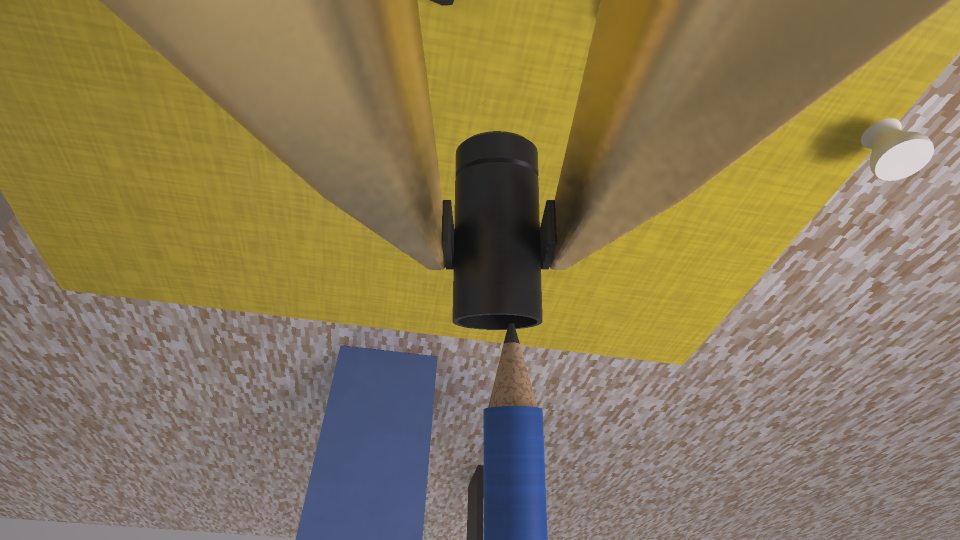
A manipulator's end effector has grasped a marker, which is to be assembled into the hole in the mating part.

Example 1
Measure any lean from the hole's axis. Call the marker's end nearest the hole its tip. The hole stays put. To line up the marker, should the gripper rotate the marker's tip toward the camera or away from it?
Rotate the tip 5° toward the camera.
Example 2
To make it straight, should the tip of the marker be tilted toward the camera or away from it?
The tip should be tilted 5° toward the camera.
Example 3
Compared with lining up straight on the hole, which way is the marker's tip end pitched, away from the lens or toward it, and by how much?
Away from the lens, 5°
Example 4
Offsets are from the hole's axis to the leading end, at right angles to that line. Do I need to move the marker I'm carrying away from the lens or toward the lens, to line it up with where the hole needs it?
I need to move it away from the lens.
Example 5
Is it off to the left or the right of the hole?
right
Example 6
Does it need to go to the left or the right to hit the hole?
left
